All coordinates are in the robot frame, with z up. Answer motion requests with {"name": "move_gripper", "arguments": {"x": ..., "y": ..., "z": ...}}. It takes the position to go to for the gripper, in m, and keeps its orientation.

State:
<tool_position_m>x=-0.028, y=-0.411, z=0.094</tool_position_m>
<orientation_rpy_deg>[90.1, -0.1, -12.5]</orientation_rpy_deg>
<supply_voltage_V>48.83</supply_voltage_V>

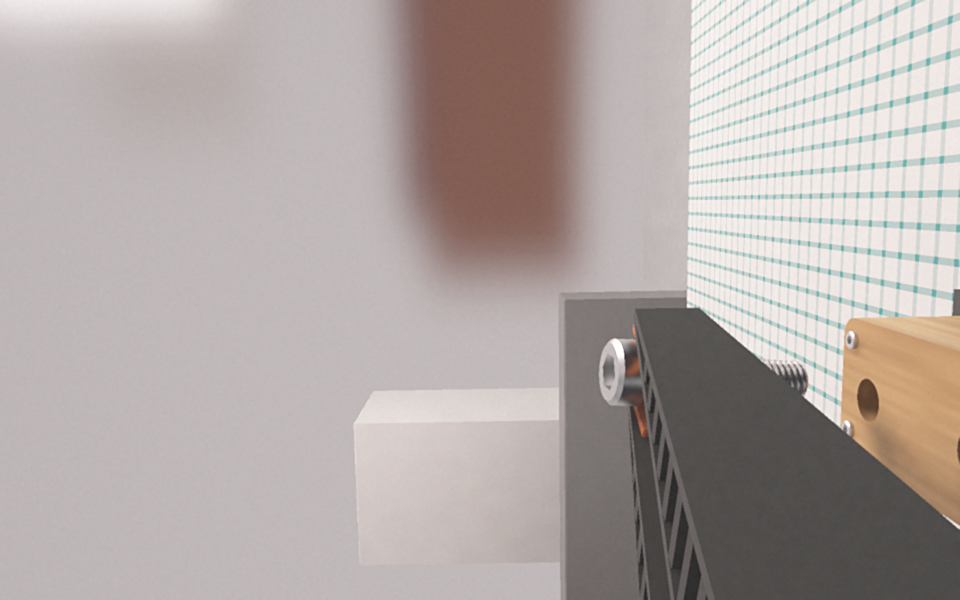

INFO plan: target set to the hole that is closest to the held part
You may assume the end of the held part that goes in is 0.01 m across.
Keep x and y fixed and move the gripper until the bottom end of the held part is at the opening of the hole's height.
{"name": "move_gripper", "arguments": {"x": -0.028, "y": -0.411, "z": 0.078}}
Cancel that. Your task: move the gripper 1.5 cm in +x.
{"name": "move_gripper", "arguments": {"x": -0.013, "y": -0.411, "z": 0.094}}
